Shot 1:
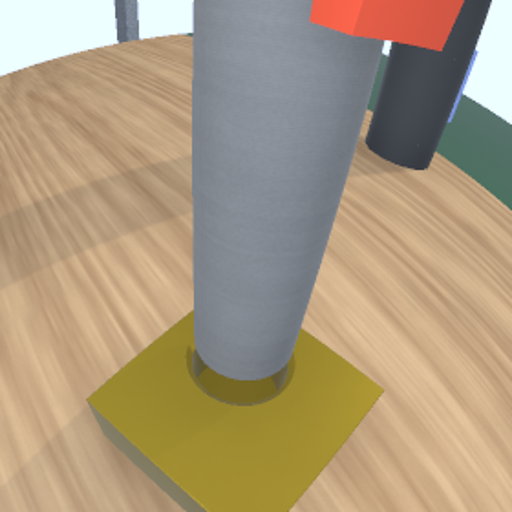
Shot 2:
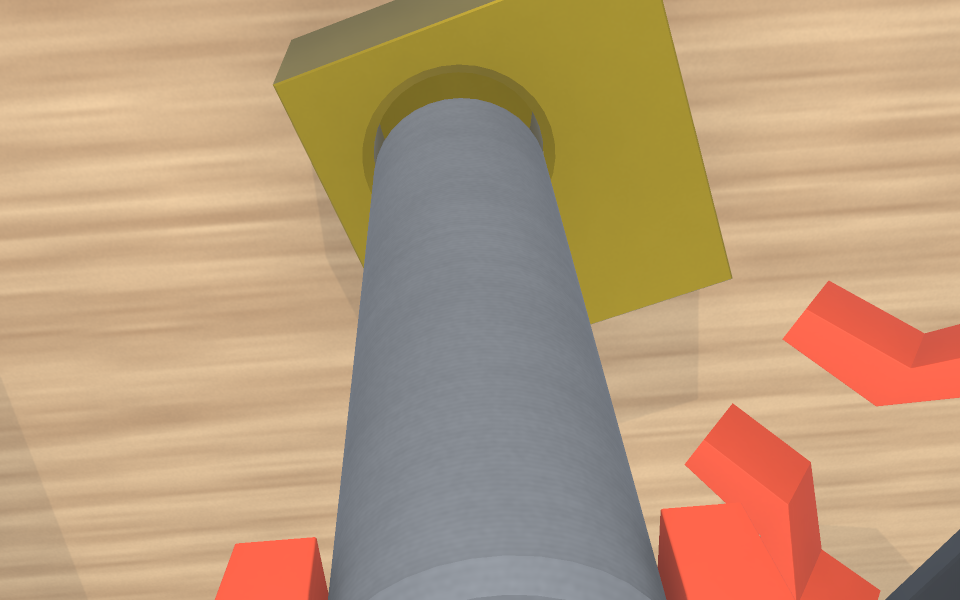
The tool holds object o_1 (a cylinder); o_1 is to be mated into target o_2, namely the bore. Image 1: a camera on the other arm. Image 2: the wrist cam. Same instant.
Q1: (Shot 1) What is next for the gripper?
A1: It's lined up and straight, so slide it straight in.
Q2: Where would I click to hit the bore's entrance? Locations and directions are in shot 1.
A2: x=241, y=357
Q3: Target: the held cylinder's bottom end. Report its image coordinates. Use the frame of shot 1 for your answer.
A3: x=243, y=342
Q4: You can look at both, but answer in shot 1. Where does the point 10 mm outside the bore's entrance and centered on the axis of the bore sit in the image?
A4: x=243, y=338
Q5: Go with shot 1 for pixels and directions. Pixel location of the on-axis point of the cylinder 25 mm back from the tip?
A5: x=252, y=284
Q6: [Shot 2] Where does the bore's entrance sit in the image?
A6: x=459, y=159
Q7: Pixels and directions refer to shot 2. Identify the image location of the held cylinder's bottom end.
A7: x=460, y=176
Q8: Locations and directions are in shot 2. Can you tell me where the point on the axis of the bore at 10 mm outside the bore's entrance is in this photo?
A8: x=461, y=182
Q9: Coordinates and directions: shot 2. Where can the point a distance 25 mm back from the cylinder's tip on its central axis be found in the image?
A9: x=465, y=243
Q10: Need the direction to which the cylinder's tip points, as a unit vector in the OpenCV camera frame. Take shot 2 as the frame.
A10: [-0.05, -0.52, 0.85]
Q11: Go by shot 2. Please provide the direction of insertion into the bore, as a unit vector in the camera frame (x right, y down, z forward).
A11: [-0.05, -0.52, 0.85]
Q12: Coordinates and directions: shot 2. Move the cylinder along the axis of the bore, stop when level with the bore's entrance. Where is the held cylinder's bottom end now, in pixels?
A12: x=459, y=158
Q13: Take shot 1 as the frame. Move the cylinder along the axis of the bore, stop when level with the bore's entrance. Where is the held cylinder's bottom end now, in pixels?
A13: x=241, y=357
